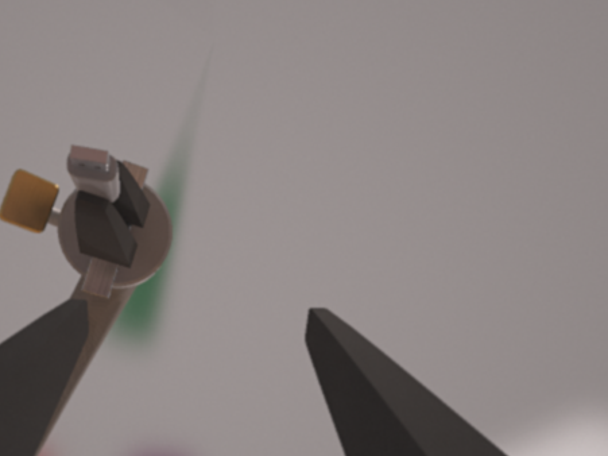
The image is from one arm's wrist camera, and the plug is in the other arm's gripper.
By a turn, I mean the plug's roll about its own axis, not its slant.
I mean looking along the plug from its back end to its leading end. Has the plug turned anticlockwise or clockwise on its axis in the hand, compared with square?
clockwise
